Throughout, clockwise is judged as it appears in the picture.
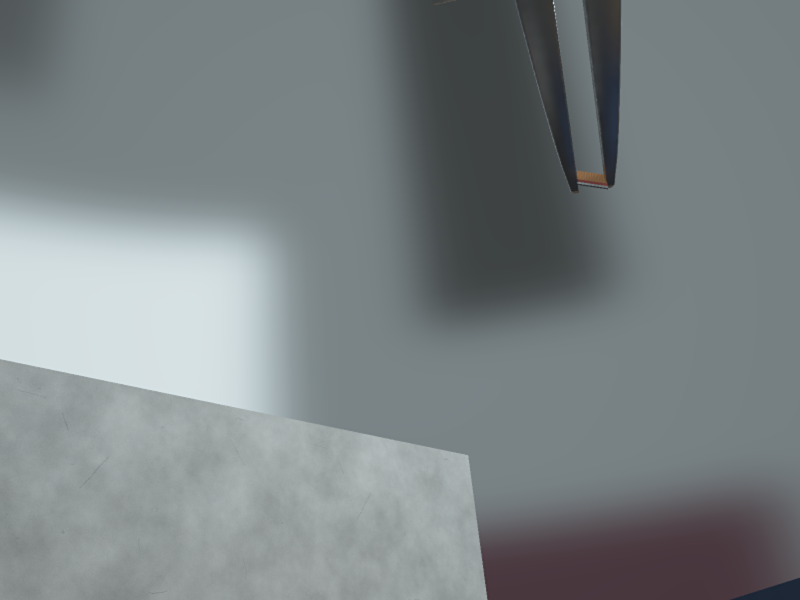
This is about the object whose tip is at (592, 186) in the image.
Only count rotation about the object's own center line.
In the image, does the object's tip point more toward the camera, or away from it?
toward
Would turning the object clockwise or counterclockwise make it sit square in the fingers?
counterclockwise
